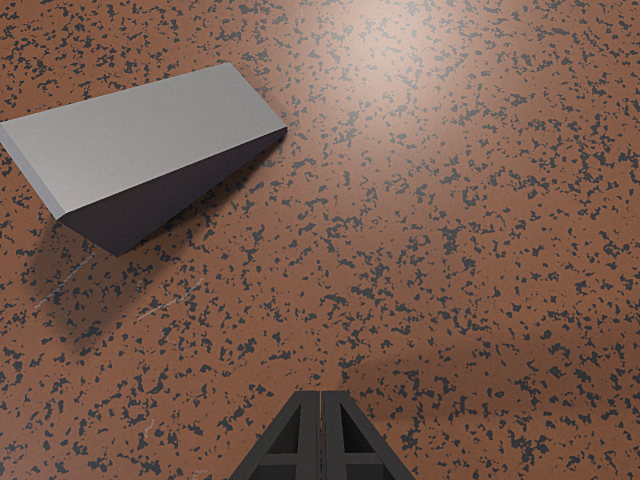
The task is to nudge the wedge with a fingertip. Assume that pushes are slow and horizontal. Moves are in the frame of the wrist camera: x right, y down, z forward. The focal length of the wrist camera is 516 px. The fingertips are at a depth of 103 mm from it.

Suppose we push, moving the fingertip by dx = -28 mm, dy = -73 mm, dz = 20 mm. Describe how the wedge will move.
It slides, and turns counterclockwise by about 45° (seen from above).

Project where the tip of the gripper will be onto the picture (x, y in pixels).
(201, 80)

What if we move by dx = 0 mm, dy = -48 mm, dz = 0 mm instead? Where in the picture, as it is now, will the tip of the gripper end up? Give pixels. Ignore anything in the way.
(320, 172)
